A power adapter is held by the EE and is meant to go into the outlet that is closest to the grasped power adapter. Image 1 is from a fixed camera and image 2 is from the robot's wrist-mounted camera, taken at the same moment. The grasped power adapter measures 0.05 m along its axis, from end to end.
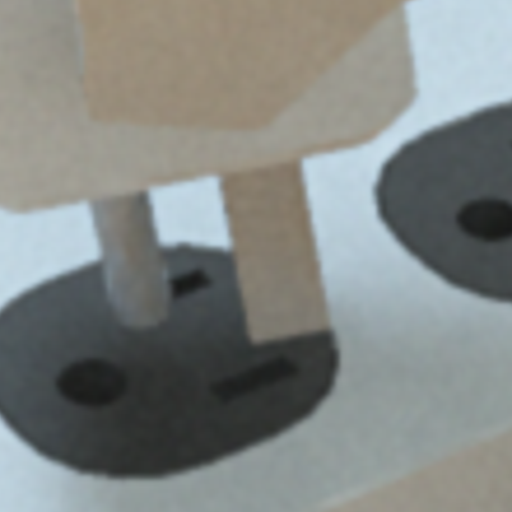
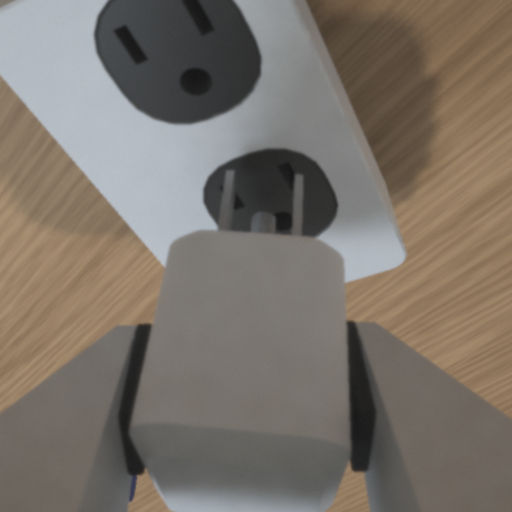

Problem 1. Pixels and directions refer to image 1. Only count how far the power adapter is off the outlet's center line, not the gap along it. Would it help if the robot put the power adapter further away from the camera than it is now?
No
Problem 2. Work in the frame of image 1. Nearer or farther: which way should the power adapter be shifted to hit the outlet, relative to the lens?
Nearer
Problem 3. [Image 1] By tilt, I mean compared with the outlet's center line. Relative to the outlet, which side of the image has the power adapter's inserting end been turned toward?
Right
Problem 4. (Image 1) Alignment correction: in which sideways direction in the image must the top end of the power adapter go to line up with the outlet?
Right
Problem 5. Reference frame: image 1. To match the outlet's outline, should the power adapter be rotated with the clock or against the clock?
against
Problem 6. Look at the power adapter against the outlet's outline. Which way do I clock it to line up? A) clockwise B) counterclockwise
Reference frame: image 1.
B
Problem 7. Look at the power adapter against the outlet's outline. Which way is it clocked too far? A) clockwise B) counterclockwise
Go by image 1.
A
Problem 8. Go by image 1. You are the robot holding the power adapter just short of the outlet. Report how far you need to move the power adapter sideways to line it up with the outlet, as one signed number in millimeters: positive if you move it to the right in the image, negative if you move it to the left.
-5 mm
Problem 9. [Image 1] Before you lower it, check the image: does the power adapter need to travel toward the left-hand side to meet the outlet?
Yes
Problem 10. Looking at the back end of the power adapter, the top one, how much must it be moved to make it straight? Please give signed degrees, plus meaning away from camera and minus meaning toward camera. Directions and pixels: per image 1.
-5°
